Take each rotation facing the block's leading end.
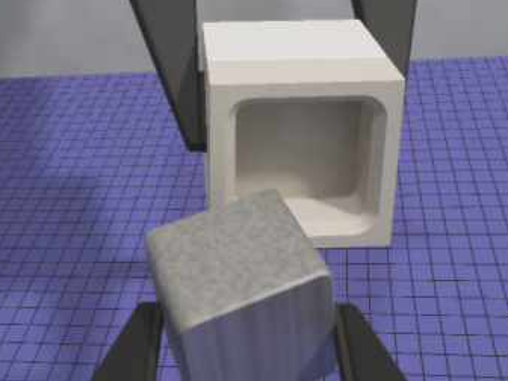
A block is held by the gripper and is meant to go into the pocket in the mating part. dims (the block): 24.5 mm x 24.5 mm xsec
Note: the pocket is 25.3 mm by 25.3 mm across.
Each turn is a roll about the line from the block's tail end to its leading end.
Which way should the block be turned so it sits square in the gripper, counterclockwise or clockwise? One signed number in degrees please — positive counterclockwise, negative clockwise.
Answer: 6.9

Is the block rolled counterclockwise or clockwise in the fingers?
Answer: clockwise
